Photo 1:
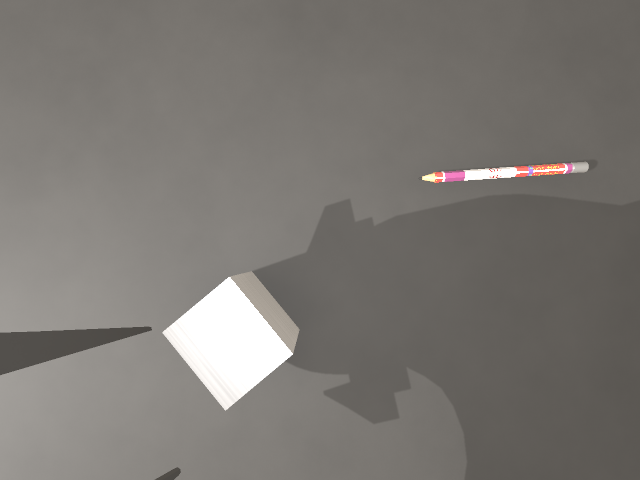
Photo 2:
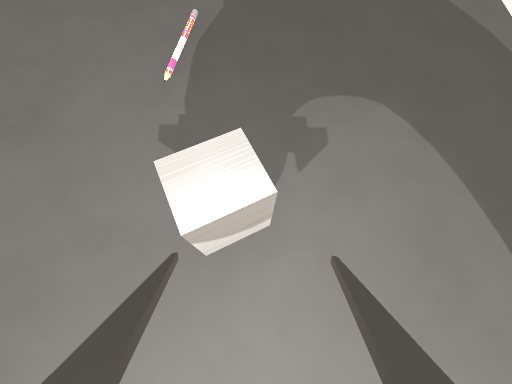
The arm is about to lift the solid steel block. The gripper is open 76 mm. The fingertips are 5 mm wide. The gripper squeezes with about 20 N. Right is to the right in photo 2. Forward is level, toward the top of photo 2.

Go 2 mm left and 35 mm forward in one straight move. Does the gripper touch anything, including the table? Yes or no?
Yes
